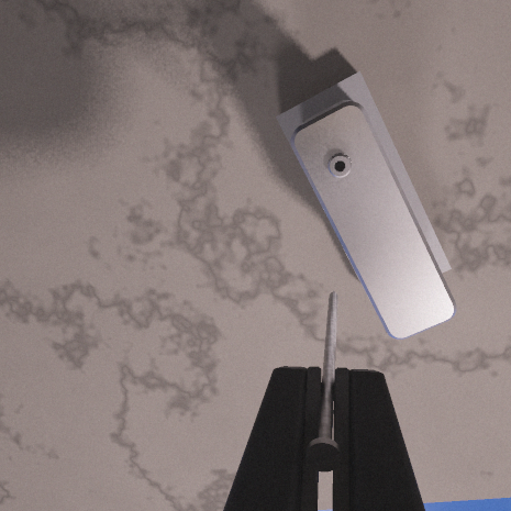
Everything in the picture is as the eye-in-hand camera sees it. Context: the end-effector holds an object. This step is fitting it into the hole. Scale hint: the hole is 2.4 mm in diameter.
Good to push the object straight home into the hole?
No. Shift the object 1 mm right and 25 mm up in the image. Then push it straight in.
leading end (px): [333, 291]
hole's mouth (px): [339, 166]
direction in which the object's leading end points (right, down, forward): [0.10, -0.30, 0.95]
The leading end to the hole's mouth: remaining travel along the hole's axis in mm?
Hard to tell when looking along the axis: about 4 to 17 mm. A side view would settle it.
